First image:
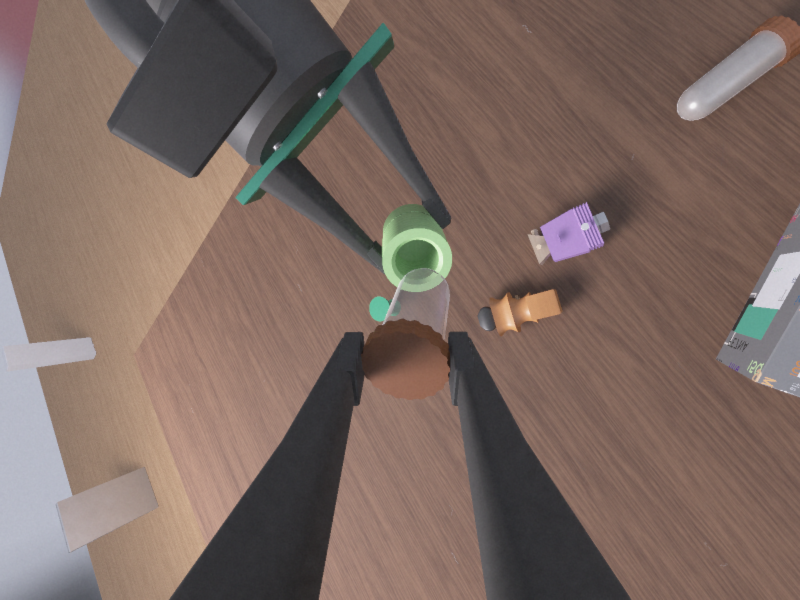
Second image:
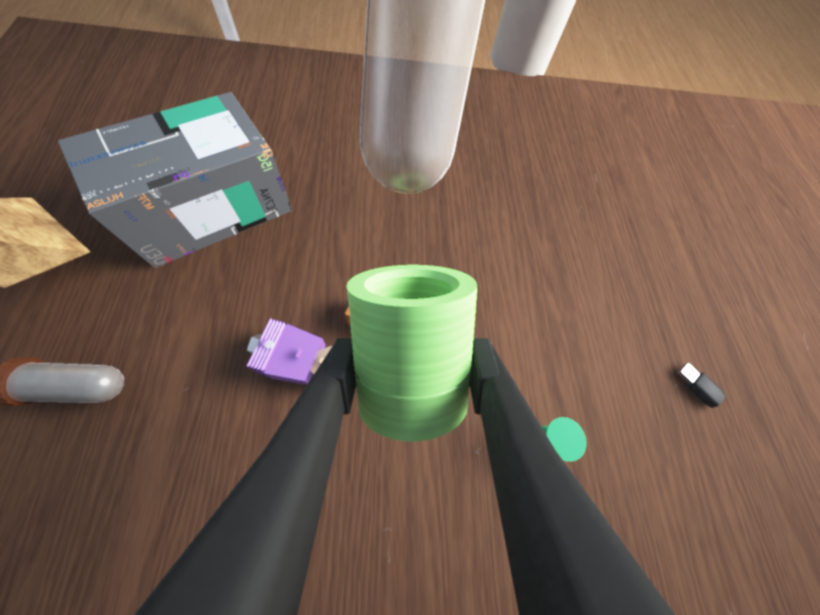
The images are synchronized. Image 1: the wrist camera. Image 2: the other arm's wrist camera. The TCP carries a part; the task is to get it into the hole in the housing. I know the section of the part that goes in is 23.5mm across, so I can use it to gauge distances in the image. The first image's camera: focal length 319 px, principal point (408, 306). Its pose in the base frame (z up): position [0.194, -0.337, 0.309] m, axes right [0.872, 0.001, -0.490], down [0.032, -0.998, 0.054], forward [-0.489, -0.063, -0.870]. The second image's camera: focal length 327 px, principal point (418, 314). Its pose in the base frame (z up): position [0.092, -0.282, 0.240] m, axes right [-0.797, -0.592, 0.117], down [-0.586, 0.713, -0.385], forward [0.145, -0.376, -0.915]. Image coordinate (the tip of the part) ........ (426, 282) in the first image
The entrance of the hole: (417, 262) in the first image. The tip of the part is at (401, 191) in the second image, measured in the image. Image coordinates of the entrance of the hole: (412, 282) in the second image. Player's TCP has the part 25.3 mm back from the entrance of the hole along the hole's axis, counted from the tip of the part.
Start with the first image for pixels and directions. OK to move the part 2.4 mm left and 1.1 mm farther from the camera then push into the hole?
Not yet. Swing the part's back end 12.7° right and 3.7° farther from the camera, pivoting on its tip. Then make that move, and push it straight in.
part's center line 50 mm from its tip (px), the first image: (408, 350)
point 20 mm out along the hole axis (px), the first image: (420, 279)
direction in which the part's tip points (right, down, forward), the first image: [0.17, -0.53, 0.83]
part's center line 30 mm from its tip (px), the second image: (419, 48)
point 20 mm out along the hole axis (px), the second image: (411, 212)
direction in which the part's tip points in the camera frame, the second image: [-0.16, 0.82, 0.54]
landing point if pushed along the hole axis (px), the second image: (403, 281)
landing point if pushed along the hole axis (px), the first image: (421, 259)
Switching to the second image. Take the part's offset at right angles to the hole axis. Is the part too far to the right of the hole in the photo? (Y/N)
N
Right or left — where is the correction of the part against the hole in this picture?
Right
